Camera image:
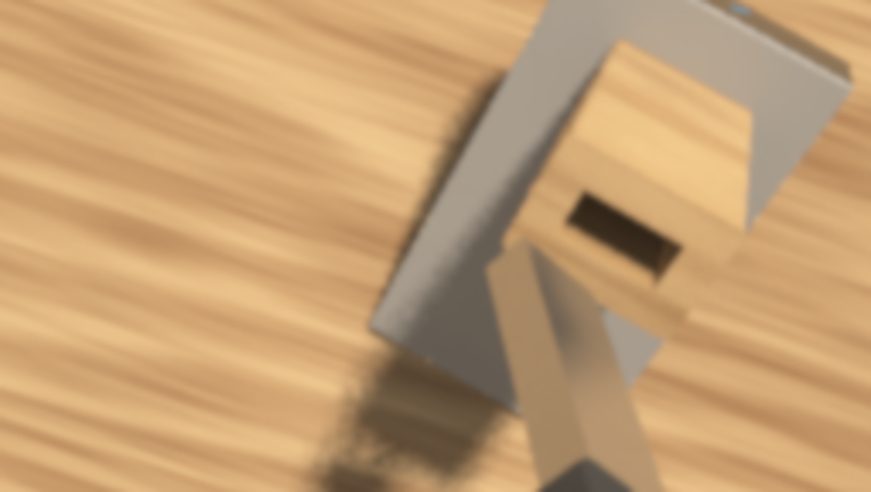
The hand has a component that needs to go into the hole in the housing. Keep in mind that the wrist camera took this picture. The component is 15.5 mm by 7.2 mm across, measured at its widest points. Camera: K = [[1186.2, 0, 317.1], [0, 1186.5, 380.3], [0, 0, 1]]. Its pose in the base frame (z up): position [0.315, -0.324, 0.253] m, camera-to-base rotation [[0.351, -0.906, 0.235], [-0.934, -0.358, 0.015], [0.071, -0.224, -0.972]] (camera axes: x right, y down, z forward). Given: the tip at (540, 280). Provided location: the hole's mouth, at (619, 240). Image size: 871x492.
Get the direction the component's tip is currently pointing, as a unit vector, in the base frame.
[0.74, 0.25, -0.63]
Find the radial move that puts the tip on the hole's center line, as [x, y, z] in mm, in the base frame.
[5.3, -7.7, 7.0]
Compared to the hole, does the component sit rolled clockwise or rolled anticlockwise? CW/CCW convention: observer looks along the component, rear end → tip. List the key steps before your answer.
Across its tip, its midline runs from (521, 296) to (559, 264)
Matched to the hole, that would run from (528, 299) to (552, 261)
So it's rolled about 19° clockwise
Final answer: Clockwise
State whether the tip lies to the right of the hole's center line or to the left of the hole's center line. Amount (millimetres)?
8.5 mm left
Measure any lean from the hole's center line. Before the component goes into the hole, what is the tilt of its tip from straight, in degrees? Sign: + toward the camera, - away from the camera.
+5°
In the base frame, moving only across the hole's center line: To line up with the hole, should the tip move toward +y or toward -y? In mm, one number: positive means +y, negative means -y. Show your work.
Move to the right ≈ 8.5 mm, along [-0.03, -0.99, 0.15]
Move further from the camera ≈ -8.0 mm, along [-0.69, -0.09, -0.72]
y: 8.5 × -0.99 + -8.0 × -0.09 = -7.7 mm
Final answer: -7.7
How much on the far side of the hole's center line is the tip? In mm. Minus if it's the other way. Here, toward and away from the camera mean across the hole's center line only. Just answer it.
8.0
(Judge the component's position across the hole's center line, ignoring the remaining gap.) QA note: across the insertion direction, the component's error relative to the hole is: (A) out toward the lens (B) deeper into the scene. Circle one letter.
B
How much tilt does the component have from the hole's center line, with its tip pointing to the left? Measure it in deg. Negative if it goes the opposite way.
21
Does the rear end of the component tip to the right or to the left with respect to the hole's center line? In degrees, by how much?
21° right
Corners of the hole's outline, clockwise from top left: (584, 188), (685, 246), (653, 290), (555, 234)
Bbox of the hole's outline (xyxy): [555, 188, 685, 290]
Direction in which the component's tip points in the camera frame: [-0.02, -0.62, 0.79]
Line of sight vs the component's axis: 35°
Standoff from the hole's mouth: 4.3 mm
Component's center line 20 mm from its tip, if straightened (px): (515, 339)
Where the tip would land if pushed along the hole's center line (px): (545, 269)
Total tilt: 22°
